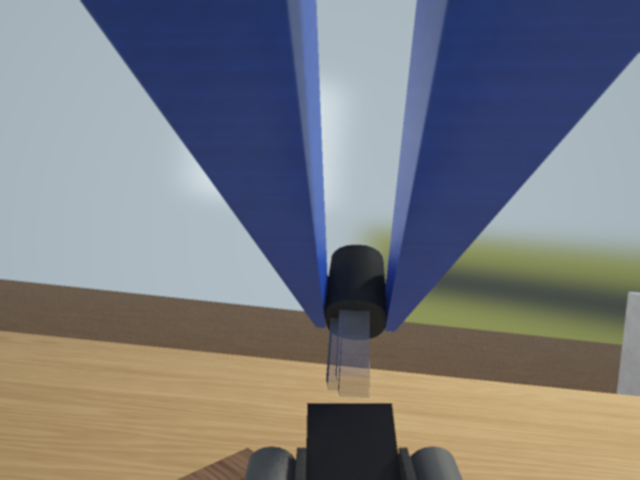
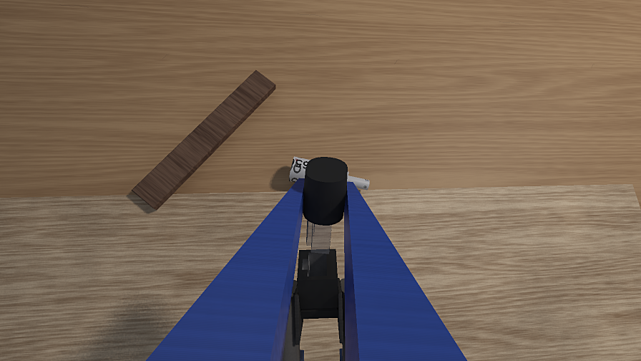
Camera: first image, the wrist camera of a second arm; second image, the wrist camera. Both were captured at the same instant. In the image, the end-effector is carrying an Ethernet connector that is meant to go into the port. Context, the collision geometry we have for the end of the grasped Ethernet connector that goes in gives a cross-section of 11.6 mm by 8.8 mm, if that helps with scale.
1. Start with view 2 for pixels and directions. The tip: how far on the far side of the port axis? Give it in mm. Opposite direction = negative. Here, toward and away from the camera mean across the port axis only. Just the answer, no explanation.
4

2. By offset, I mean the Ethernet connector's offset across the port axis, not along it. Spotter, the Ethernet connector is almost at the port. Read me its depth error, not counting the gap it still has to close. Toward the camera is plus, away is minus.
-4 mm

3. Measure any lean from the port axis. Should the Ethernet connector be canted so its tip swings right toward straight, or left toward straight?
Right

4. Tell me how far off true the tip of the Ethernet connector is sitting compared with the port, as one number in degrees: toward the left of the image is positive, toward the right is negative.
5°

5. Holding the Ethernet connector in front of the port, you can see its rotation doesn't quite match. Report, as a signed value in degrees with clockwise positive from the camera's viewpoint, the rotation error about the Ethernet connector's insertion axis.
+6 degrees

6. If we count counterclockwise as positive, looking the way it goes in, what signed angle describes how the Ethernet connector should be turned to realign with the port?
6°

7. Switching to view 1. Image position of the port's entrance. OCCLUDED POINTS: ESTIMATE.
(347,417)

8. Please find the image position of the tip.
(353,387)

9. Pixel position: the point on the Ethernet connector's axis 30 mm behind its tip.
(356,271)

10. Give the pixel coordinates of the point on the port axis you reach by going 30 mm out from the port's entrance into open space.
(341,284)

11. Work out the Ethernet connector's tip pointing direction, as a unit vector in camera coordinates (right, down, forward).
[-0.09, 0.74, -0.66]

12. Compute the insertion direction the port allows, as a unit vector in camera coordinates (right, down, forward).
[0.00, 0.75, -0.66]

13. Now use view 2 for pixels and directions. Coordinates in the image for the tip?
(321,242)

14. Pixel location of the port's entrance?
(317,263)

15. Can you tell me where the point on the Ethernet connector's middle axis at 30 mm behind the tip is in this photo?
(326,174)

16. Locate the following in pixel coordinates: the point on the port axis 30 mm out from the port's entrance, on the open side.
(313,198)

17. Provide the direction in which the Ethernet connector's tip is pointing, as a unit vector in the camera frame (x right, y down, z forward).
[-0.07, 0.85, 0.52]

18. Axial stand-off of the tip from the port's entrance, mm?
7 mm

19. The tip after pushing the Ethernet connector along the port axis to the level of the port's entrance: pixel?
(321,256)

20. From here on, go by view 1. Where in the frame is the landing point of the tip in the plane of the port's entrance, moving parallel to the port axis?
(355,423)

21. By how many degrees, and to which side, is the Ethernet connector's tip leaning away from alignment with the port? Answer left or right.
5 degrees, left

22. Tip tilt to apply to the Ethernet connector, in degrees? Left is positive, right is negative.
-5°
